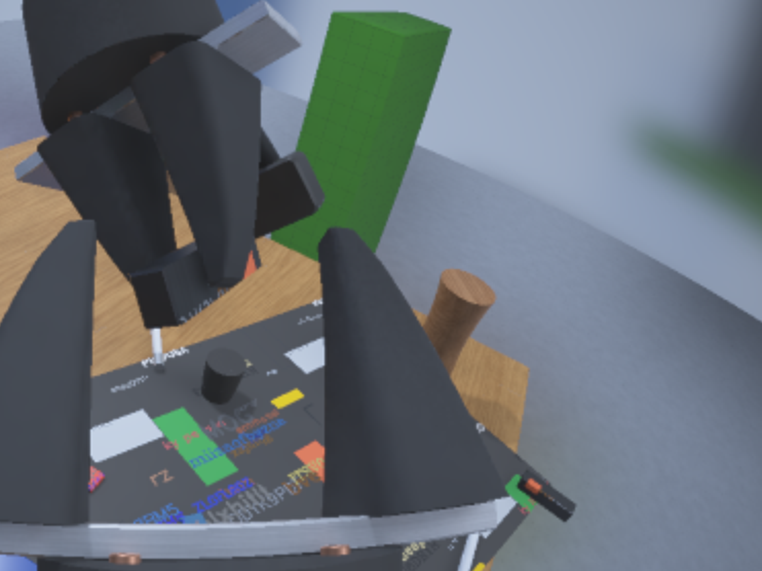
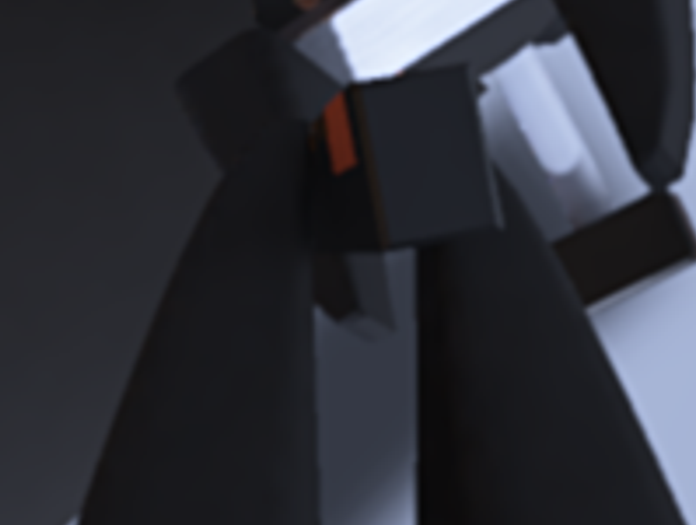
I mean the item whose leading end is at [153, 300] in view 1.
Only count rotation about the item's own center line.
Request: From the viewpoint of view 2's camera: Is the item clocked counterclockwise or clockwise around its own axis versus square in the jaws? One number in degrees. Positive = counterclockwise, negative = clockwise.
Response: +12
